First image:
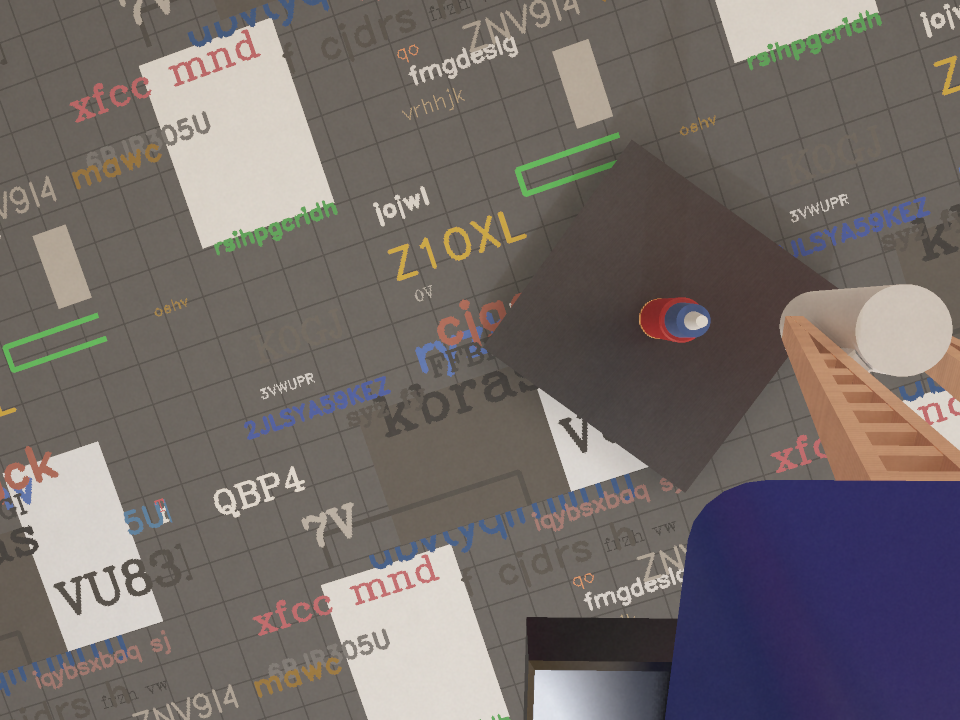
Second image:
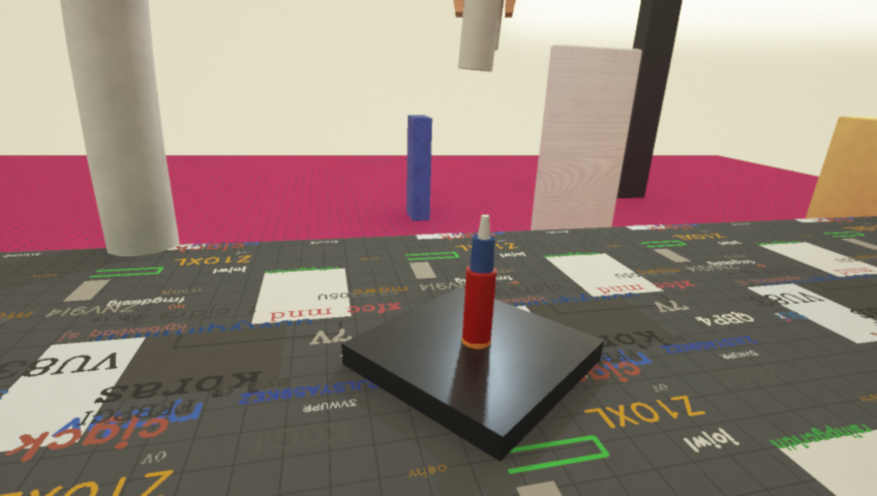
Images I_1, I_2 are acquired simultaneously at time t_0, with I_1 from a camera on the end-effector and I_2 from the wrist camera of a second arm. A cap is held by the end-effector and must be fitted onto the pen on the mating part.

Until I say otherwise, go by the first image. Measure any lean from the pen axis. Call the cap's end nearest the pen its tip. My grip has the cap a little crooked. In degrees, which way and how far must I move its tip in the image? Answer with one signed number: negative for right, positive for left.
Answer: 3°
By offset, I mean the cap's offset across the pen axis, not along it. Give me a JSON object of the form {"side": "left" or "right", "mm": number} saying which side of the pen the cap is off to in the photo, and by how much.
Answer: {"side": "right", "mm": 9.0}
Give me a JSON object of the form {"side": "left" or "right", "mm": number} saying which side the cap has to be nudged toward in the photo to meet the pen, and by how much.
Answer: {"side": "left", "mm": 9.0}
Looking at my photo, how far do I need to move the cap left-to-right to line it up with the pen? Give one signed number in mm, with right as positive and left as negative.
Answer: -9.0 mm
